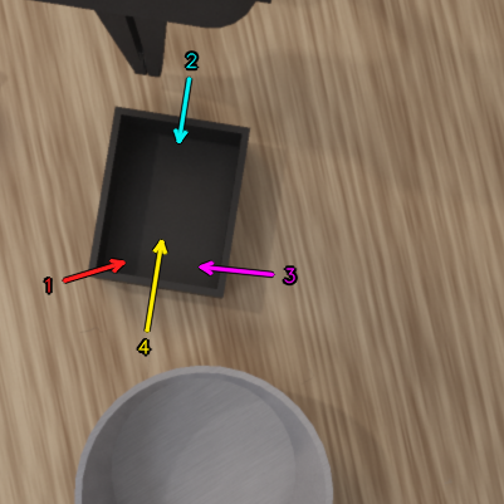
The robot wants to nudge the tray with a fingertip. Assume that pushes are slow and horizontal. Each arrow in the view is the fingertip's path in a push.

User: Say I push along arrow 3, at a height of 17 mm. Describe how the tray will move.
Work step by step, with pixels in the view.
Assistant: The push goes from [272, 274] to [201, 266].
In the view, it goes mostly left.
The center of mass is at [170, 207].
The push's line passes below the center of mass.
Pushing left, below the center of mass, turns it clockwise.
Answer: It slides, and turns clockwise by about 15° (seen from above).
